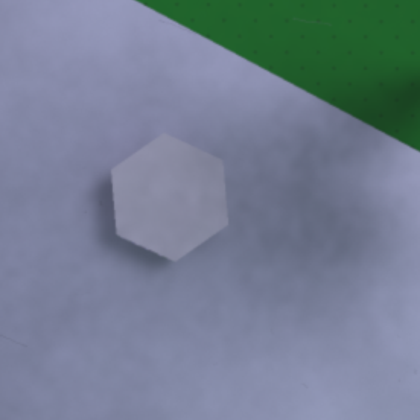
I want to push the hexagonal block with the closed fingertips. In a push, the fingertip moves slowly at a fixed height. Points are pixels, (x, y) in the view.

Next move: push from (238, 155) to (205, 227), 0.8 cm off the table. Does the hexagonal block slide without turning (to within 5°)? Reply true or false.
false
